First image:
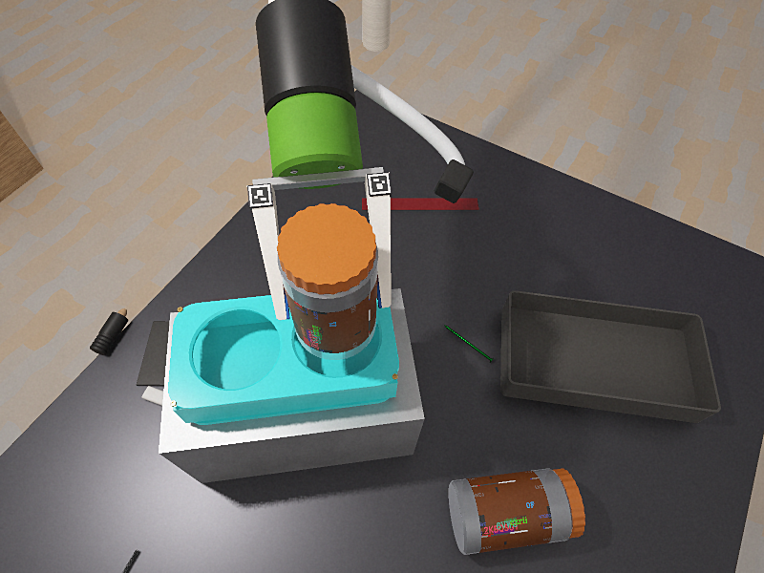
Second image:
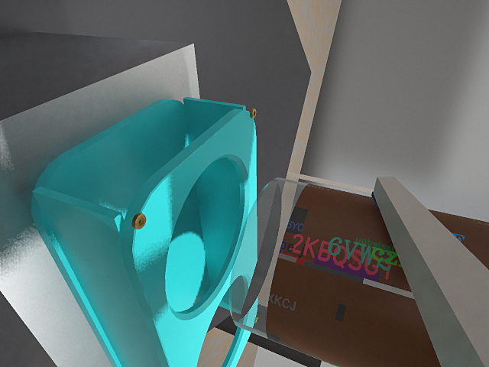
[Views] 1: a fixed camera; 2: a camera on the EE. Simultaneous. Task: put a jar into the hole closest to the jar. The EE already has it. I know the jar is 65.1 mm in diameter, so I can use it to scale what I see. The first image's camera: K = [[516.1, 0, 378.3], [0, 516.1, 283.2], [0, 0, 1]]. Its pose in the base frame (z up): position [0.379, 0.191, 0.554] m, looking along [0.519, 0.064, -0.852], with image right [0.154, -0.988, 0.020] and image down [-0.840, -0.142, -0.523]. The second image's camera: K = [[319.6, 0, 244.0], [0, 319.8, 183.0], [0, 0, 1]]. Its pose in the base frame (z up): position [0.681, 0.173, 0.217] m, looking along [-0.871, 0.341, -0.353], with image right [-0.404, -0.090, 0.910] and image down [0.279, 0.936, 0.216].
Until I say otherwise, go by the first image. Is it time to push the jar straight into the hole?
Yes. It's lined up and straight, so slide it straight in.
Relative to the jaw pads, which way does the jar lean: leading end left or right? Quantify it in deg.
0°
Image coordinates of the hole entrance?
(337, 335)
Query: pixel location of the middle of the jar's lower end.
(335, 323)
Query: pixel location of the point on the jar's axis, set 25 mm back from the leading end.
(334, 309)
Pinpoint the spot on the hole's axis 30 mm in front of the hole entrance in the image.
(335, 318)
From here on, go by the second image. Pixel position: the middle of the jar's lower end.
(259, 248)
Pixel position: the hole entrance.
(216, 235)
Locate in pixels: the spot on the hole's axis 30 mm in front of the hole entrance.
(277, 254)
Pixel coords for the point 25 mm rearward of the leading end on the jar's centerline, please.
(316, 265)
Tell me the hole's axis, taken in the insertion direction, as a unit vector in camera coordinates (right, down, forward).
[-0.91, -0.22, 0.35]
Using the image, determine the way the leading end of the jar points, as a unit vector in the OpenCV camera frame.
[-0.91, -0.21, 0.34]
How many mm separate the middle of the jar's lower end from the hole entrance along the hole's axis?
21.5 mm
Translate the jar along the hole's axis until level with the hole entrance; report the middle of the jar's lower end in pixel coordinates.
(216, 235)
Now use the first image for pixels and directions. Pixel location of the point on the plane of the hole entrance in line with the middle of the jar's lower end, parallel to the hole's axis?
(337, 335)
